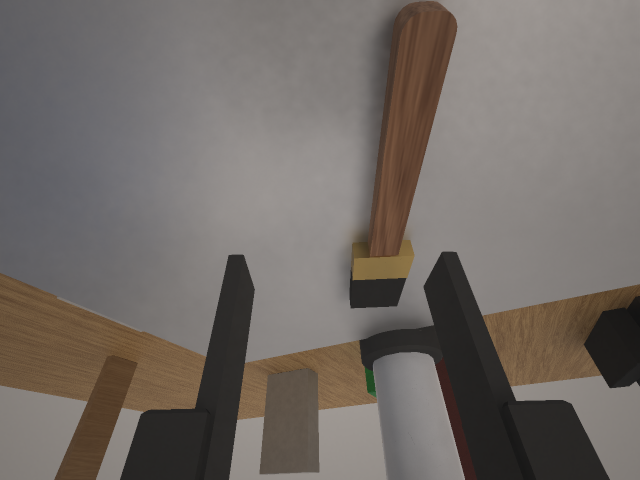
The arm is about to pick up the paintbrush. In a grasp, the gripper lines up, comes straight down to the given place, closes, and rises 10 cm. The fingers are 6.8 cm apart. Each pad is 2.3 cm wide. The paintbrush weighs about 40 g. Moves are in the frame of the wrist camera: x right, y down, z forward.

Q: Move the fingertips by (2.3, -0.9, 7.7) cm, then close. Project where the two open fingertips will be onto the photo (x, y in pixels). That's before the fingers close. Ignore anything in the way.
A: (315, 244) and (421, 242)

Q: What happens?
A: It's held firmly, and lifts cleanly.
